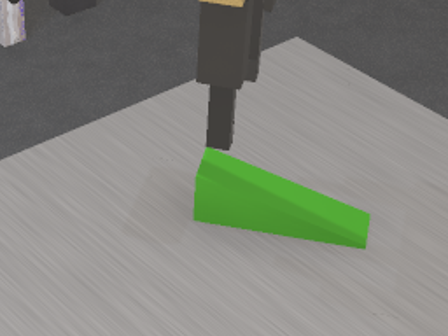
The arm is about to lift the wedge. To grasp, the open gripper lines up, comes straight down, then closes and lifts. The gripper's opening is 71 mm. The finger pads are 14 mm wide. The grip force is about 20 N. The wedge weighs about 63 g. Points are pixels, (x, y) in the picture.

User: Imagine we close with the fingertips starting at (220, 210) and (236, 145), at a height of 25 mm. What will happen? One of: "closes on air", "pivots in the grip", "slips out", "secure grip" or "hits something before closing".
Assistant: secure grip
